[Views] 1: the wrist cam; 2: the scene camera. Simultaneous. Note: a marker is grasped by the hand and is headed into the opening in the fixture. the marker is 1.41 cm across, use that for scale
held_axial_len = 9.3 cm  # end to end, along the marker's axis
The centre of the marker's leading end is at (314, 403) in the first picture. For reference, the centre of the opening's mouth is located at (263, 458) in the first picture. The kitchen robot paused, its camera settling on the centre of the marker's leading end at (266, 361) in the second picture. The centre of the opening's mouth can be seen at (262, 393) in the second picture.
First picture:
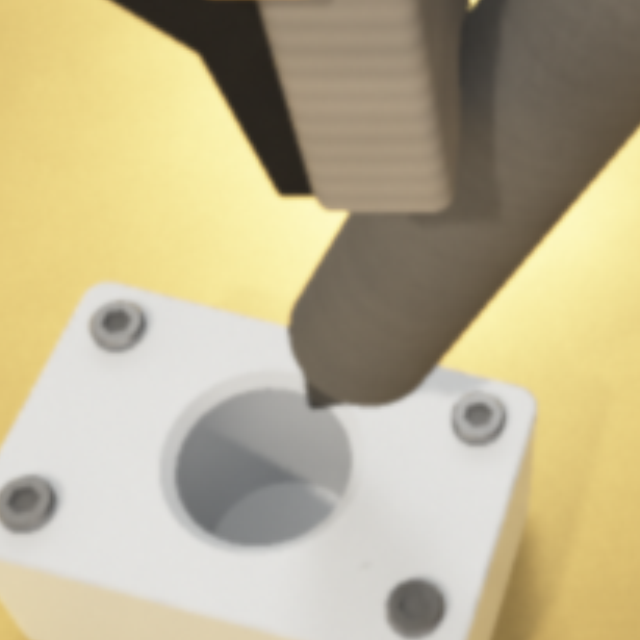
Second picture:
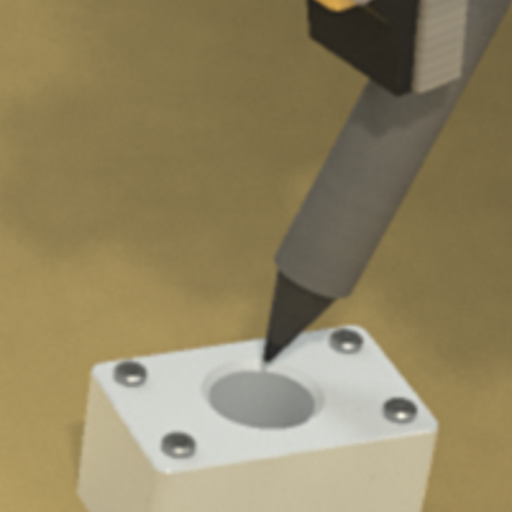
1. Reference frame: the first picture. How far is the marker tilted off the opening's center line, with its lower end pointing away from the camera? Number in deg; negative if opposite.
+11

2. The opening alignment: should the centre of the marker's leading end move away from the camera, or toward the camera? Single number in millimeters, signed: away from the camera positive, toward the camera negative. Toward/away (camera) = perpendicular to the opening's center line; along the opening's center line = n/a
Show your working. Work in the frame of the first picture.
The first picture: lower end at (314, 403), opening at (263, 458)
The second picture: lower end at (266, 361), opening at (262, 393)
Let g be the gap along the axis, d the offset away from the first picture's camera, and s the offset to the right in the first picture
s ≈ 6.1 mm
In the first picture it looks 4.0 mm out along the axis: 0.45 g + 0.89 d - 0.04 s = 4.0
In the second picture it looks 5.5 mm out along the axis: 0.83 g + 0.28 d + 0.49 s = 5.5
Solving: g = 1.7 mm, d = 3.9 mm
Answer: -3.9

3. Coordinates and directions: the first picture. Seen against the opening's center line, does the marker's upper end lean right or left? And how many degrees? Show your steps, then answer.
Lower end at (314, 403)
50 mm back along its center line: (486, 164)
If it were straight, that would be at (259, 86)
The difference has a component of 203.7 px right
At about 13.42 px/mm, that's 203.7 / 13.42 = 15.2 mm
Its upper end leans asin(15.2 / 50) = 18° that way, so its lower end points left
Answer: 18° right
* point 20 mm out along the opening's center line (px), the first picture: (238, 360)
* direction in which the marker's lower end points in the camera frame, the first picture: [-0.42, 0.46, 0.79]
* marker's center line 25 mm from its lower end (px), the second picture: (333, 235)
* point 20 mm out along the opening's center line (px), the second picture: (279, 293)
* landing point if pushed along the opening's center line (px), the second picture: (264, 369)
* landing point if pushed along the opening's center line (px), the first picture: (315, 411)
